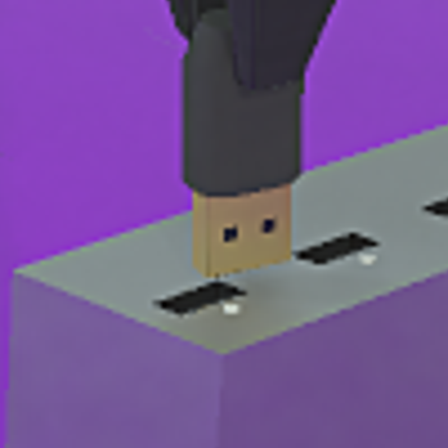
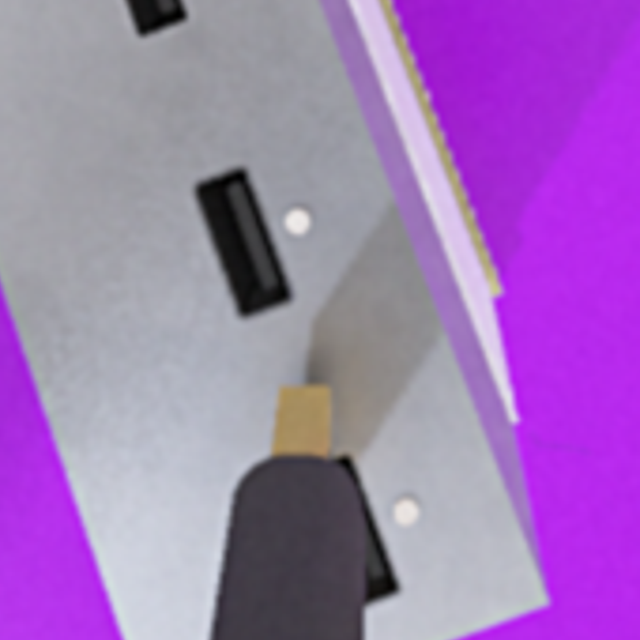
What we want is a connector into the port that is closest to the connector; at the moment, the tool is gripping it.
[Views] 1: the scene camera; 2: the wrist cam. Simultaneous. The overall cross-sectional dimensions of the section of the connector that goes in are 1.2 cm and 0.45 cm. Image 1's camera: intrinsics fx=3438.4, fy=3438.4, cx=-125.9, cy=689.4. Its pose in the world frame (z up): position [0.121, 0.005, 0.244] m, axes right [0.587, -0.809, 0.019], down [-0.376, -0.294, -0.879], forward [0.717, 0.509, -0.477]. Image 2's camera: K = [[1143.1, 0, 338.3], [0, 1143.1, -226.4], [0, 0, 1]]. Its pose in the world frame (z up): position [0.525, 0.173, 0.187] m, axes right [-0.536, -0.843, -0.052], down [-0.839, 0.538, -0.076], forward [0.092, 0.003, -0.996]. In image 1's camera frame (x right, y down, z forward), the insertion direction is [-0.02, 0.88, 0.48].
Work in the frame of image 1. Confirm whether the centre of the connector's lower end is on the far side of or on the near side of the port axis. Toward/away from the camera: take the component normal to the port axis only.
far side
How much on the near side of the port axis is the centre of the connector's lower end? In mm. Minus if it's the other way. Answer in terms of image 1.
-7.1
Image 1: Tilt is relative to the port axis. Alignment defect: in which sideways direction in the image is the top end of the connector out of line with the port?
Left
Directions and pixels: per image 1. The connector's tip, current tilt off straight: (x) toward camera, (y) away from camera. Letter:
y
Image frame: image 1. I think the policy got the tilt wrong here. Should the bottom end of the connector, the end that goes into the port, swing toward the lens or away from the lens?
toward
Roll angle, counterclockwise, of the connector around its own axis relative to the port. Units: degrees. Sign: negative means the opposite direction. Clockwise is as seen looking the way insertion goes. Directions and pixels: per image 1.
-22
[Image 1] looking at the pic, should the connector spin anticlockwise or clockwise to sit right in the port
anticlockwise
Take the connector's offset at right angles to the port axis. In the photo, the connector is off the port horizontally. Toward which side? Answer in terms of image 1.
The right side
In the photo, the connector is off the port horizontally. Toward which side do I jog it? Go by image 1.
The left side
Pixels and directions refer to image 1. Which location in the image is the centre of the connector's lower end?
[241, 264]
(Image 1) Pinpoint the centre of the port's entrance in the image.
[199, 298]
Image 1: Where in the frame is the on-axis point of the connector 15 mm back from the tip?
[241, 156]
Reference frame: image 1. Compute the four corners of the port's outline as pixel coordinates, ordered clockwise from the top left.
[150, 304], [218, 280], [248, 292], [180, 316]
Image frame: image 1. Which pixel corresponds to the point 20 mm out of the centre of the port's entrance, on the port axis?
[210, 148]
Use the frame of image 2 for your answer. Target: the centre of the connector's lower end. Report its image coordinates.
[303, 452]
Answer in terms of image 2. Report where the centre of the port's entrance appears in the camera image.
[349, 531]
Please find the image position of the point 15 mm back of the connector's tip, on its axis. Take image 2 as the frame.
[294, 575]
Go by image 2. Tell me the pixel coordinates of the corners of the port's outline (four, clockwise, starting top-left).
[296, 471], [350, 451], [402, 592], [348, 612]
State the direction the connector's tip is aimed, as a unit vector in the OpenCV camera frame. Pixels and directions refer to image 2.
[0.01, -0.02, 1.00]
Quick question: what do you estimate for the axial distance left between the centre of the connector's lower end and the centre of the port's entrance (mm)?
2.2
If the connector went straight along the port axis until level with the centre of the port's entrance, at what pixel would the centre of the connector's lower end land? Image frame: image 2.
[305, 439]
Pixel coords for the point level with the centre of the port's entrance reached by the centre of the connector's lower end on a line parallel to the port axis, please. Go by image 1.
[240, 280]
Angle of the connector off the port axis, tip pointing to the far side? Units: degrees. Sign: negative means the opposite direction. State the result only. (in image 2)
-5
